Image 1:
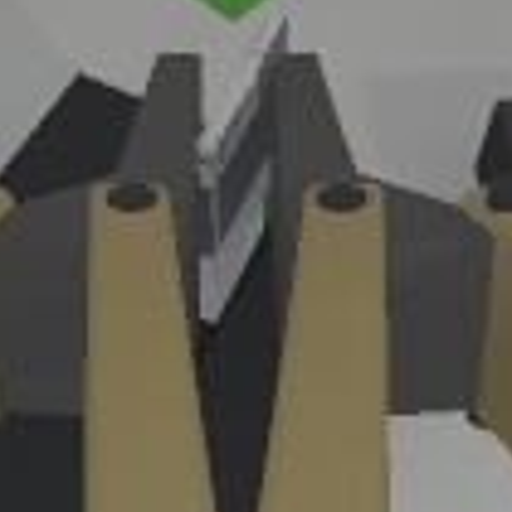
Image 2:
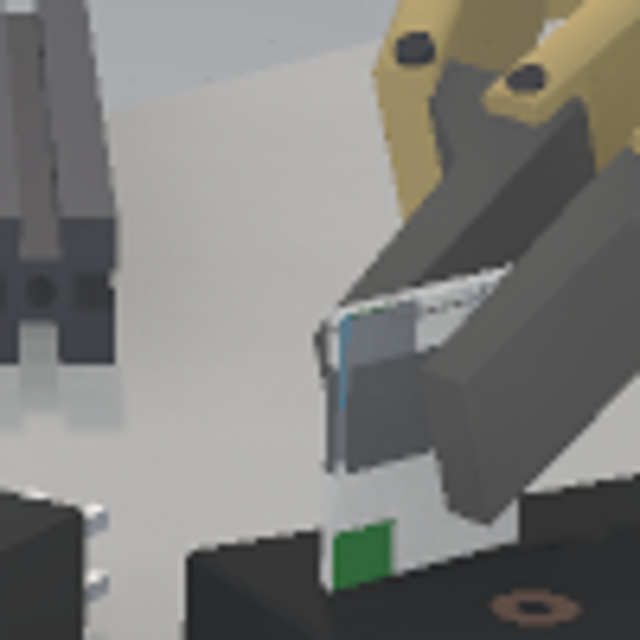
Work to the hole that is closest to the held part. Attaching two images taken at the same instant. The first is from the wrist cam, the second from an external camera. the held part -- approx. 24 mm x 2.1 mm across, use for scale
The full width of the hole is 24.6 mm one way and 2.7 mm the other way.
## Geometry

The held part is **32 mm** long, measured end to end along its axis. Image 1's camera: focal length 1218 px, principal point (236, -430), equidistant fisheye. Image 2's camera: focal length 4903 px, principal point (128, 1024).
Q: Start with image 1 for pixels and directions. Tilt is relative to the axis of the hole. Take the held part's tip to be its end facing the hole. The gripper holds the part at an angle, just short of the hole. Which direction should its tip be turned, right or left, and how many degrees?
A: Left, 5 degrees
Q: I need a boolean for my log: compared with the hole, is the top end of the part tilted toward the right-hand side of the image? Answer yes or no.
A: no
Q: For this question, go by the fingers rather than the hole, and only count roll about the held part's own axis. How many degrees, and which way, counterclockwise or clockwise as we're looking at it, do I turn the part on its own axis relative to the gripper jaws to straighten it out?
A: 21 degrees counterclockwise
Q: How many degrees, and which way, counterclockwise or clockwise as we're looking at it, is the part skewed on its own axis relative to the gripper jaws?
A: 21 degrees clockwise
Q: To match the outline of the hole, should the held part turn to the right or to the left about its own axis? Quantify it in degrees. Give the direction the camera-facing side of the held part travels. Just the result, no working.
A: 3° left
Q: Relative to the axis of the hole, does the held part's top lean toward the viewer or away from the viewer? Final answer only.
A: away
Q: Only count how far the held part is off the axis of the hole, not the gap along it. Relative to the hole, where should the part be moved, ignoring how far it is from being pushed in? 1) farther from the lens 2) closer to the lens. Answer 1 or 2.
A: 2
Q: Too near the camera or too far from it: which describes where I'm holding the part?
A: Too far from it.
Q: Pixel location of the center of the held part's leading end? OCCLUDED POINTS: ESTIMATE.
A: (243, 252)
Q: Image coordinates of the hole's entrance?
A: (230, 289)
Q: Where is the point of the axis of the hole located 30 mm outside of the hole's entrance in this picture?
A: (248, 152)
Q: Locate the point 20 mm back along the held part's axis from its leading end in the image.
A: (243, 150)
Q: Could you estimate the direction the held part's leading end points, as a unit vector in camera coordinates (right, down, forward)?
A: [0.00, 0.94, 0.33]
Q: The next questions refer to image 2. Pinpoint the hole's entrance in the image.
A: (458, 562)
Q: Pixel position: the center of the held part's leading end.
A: (419, 562)
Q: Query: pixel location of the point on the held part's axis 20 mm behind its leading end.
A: (427, 393)
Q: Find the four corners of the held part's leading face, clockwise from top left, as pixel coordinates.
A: (320, 584), (505, 533), (516, 541), (331, 592)
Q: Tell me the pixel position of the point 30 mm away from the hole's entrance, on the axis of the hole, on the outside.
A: (470, 295)
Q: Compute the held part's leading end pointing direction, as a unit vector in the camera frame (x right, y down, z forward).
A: [-0.01, 0.84, 0.54]
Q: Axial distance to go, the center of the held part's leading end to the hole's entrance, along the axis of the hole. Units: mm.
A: 1.0 mm
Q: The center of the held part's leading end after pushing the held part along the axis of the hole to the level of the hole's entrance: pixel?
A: (419, 571)
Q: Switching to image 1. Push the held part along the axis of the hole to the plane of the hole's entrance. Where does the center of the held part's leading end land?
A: (242, 256)
